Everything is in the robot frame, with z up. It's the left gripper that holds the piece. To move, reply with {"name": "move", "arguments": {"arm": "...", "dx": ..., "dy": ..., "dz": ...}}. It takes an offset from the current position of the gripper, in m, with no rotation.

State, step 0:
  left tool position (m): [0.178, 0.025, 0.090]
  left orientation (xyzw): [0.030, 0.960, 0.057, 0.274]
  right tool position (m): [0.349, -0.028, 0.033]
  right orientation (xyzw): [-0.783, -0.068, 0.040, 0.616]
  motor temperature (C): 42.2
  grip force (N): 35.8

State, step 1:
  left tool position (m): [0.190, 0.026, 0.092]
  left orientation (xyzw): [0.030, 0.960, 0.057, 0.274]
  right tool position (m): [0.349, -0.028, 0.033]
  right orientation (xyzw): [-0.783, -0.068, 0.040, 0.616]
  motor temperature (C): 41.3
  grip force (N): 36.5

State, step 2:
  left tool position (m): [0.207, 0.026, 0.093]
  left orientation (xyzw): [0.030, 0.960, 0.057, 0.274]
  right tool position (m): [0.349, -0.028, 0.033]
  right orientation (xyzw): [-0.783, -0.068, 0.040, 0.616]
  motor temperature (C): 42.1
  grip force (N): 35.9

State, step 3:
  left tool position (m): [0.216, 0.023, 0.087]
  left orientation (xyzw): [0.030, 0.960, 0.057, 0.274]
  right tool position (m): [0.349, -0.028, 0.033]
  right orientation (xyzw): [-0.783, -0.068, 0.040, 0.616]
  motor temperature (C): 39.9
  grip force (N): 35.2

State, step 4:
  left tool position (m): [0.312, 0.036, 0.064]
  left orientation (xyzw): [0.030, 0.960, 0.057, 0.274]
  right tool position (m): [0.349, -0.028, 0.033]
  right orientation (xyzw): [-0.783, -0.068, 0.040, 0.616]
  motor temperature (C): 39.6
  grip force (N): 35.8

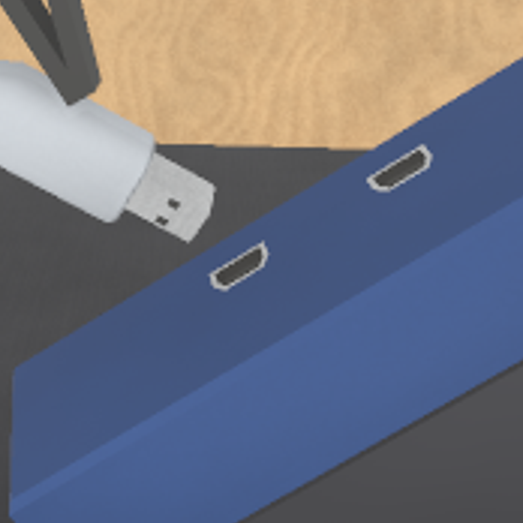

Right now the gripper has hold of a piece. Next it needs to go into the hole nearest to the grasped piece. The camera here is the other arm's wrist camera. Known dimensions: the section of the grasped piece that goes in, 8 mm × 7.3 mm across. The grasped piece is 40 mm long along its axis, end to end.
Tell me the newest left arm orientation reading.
[0.030, 0.960, 0.057, 0.274]
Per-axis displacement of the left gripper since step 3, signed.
[0.096, 0.013, -0.023]
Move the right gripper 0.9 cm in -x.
{"name": "move", "arguments": {"arm": "right", "dx": -0.009, "dy": 0.000, "dz": 0.000}}
